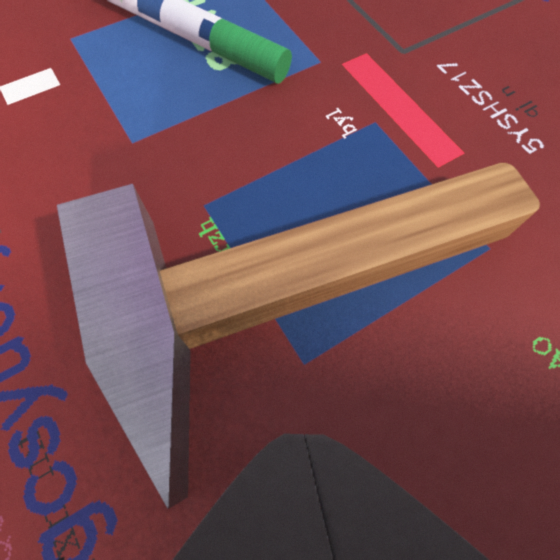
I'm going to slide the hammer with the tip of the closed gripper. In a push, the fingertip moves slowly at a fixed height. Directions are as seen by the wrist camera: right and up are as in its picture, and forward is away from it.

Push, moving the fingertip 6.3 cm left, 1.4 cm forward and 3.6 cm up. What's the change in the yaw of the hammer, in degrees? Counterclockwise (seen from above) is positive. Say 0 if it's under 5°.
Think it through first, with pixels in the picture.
The push goes from (303, 441) to (122, 322).
In the picture, it goes mostly left.
The center of mass is at (153, 305).
The push's line passes below the center of mass.
Pushing left, below the center of mass, turns it clockwise.
Answer: -35
